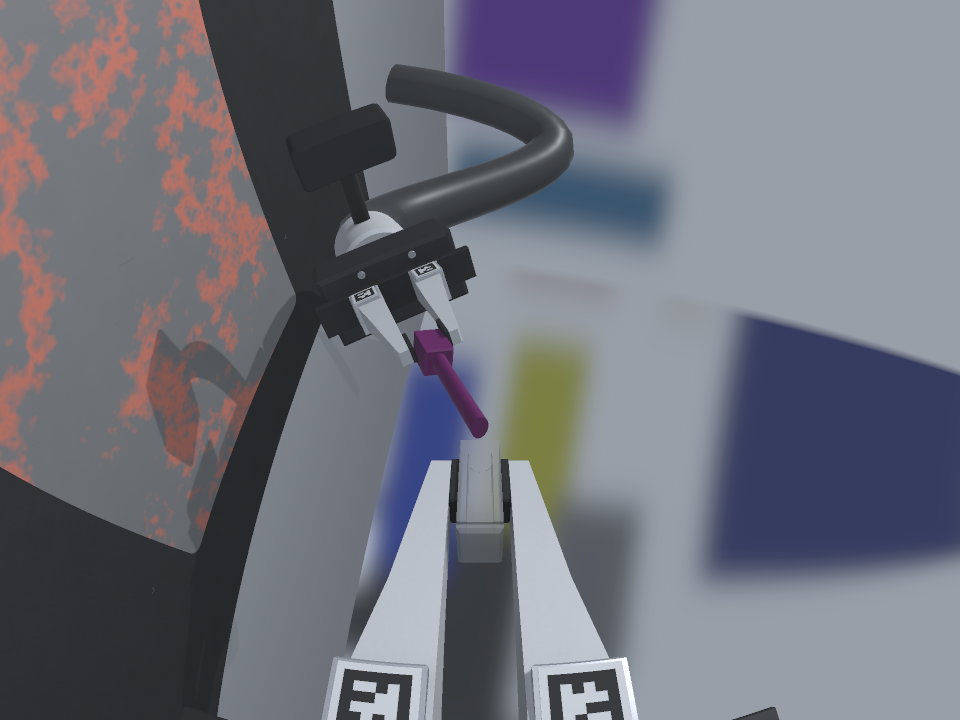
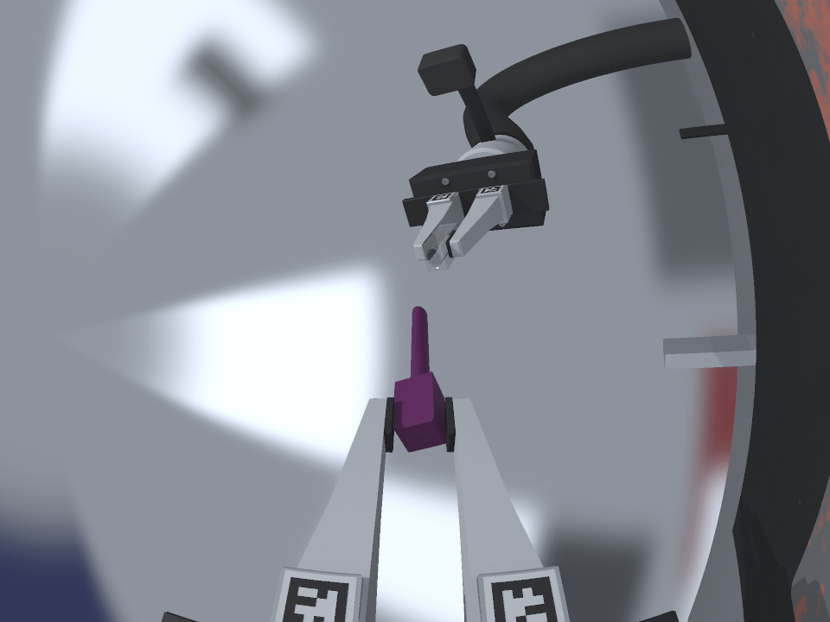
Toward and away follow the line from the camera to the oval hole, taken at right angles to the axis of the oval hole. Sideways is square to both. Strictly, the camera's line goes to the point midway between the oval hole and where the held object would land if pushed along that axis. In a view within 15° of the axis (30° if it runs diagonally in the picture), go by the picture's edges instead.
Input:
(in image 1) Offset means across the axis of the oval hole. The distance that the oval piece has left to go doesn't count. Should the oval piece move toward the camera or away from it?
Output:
toward

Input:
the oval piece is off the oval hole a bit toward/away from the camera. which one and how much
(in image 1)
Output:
away, 13.6 mm

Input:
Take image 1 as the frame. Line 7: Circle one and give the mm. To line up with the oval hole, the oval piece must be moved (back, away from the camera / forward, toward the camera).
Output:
Forward, toward the camera, 13.6 mm

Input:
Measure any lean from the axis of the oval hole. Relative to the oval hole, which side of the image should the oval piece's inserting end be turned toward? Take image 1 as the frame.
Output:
Left

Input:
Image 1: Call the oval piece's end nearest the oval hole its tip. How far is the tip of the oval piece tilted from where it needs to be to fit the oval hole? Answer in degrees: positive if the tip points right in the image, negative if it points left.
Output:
+21.3°

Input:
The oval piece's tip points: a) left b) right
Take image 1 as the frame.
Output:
b
